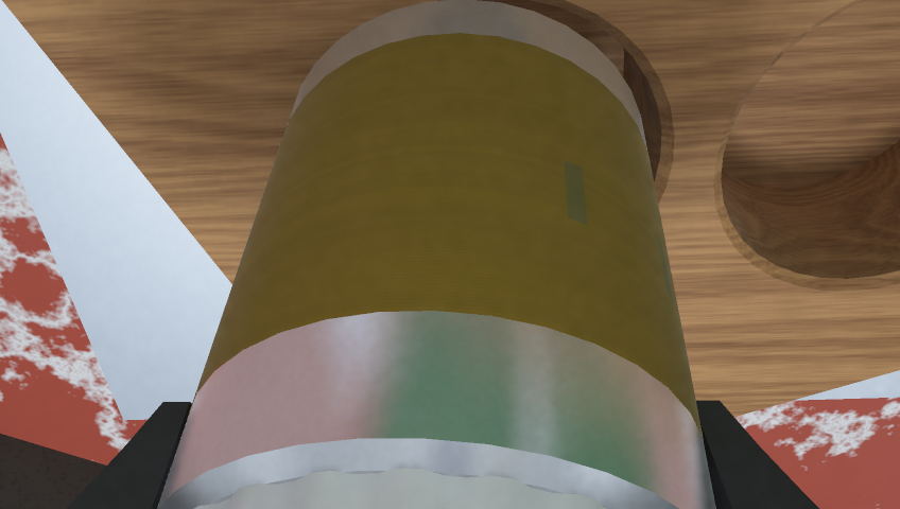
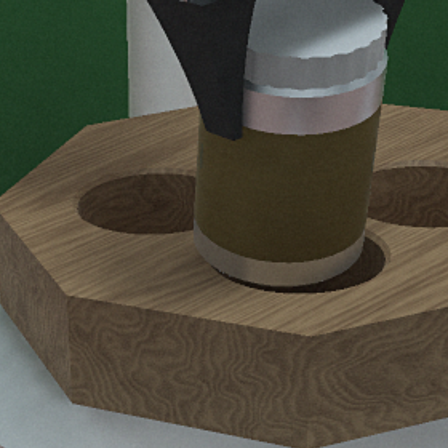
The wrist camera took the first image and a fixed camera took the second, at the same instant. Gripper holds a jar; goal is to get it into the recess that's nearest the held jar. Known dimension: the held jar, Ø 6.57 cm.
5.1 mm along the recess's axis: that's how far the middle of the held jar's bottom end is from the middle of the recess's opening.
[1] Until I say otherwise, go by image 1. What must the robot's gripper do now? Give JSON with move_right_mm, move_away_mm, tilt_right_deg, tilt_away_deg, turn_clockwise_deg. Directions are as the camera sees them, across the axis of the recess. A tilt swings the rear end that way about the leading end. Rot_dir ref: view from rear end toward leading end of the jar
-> {"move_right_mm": 5.3, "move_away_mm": 6.4, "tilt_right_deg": 5, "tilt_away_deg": -8, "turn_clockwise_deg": 0}
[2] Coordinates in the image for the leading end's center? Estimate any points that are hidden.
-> [464, 155]
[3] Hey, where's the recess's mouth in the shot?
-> [493, 167]
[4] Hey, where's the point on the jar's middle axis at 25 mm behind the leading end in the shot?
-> [458, 249]
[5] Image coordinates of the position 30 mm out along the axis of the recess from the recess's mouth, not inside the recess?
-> [503, 260]
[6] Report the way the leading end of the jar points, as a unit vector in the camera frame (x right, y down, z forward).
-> [0.06, -0.71, 0.70]
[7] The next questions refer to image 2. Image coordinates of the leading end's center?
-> [277, 241]
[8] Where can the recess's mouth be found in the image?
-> [298, 253]
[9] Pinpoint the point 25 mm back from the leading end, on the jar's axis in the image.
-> [282, 186]
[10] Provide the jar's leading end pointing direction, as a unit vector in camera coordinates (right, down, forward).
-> [0.03, 0.76, 0.65]
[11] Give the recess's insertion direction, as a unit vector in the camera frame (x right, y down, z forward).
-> [0.06, 0.85, 0.52]
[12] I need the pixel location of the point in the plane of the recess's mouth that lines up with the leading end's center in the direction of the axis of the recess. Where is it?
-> [277, 253]
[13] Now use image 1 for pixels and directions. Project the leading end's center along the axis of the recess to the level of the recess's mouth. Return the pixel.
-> [464, 142]
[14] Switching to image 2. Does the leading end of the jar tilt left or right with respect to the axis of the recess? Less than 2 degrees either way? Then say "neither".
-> Left
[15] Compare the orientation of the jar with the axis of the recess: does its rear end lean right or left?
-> Right
